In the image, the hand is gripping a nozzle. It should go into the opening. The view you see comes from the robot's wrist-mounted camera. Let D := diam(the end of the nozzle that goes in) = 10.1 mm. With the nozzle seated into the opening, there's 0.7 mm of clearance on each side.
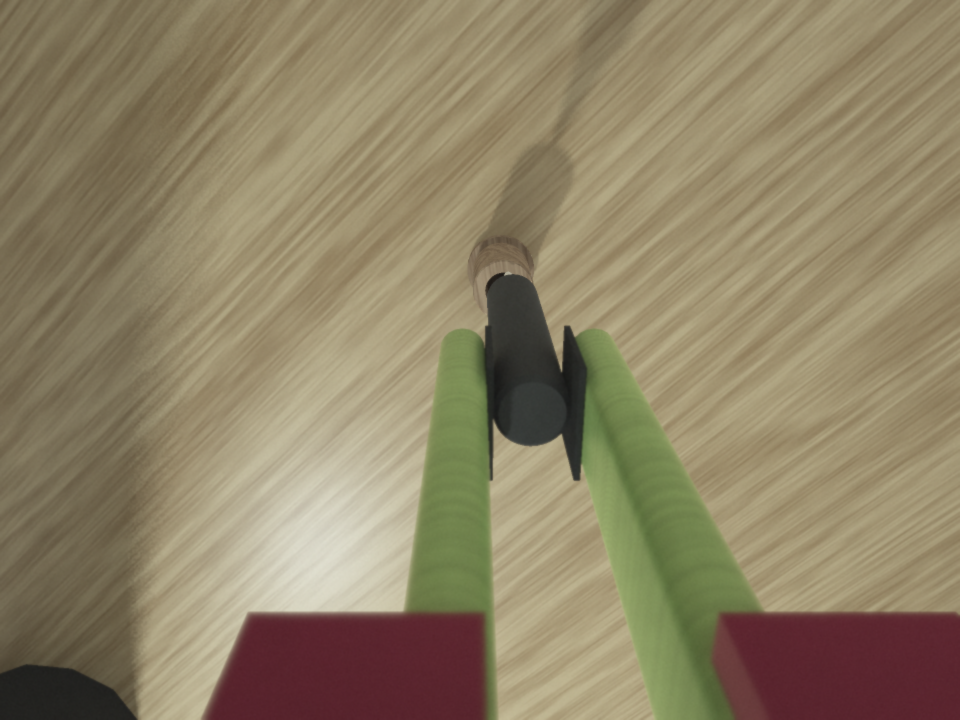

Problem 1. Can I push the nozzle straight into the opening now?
Not yet. Move the nozzle 1 mm to the left and 6 mm toward the bottom of the picture. Then push it straight in.
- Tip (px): (508, 274)
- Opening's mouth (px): (503, 290)
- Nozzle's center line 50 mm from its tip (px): (517, 325)
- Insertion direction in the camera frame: [0.00, -0.37, 0.93]
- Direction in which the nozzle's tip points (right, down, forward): [0.00, -0.37, 0.93]
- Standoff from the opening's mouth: 3 mm
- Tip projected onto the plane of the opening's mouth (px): (507, 272)
